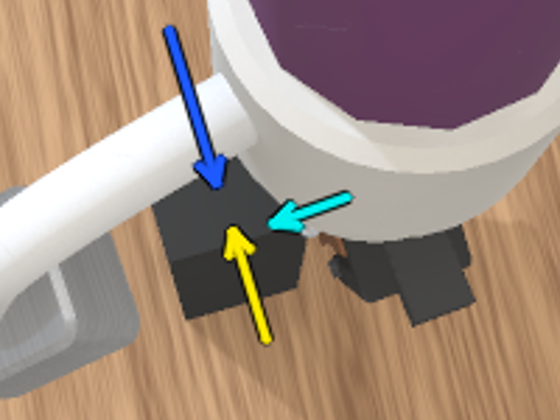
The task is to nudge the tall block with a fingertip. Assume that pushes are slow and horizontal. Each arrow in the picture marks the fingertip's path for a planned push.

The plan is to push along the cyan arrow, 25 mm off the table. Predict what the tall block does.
It slides along with almost no turn.
